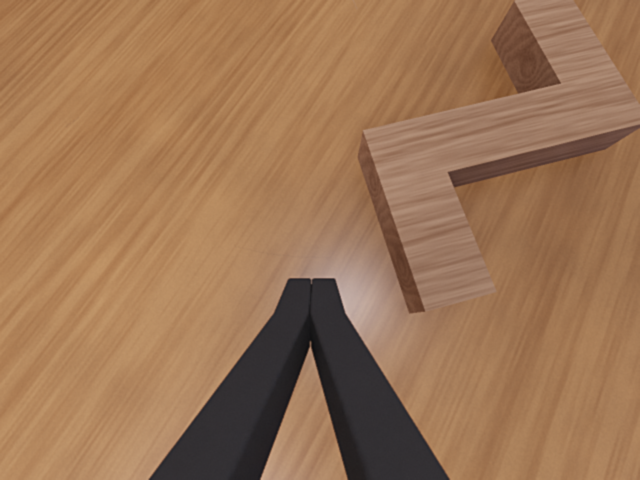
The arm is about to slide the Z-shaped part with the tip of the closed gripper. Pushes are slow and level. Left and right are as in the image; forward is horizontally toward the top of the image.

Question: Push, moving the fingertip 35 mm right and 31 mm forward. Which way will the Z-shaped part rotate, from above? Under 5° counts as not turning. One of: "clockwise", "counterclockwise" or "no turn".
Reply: no turn

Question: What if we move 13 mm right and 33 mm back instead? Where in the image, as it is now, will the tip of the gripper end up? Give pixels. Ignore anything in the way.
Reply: (351, 397)
